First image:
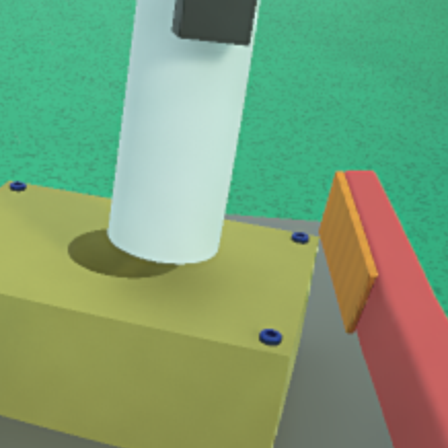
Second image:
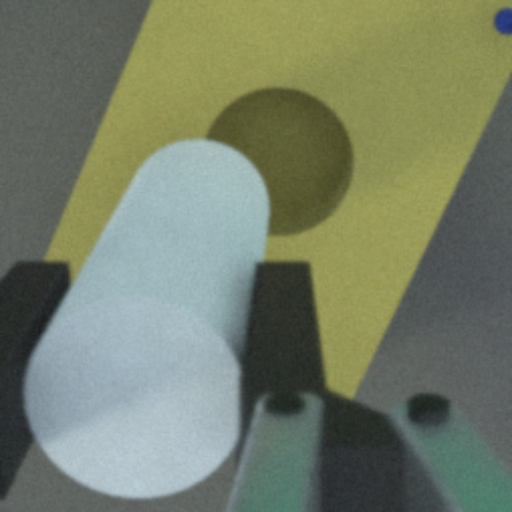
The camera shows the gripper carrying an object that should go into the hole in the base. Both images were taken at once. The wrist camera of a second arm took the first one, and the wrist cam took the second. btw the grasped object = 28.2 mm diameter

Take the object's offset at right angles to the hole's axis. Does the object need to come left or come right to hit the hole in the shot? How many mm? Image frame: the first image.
Left, 10 mm

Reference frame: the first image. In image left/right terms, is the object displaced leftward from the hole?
No

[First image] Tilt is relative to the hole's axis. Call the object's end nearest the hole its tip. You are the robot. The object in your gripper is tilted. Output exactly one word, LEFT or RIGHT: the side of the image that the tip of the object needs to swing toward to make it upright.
RIGHT

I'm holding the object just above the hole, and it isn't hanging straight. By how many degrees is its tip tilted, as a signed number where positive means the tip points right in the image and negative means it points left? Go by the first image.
-3°

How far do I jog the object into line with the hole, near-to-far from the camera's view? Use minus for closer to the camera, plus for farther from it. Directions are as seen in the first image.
+14 mm

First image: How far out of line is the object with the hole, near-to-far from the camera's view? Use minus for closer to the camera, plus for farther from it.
-14 mm

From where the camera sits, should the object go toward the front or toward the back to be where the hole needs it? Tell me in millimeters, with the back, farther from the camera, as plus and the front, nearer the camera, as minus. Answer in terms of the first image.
+14 mm
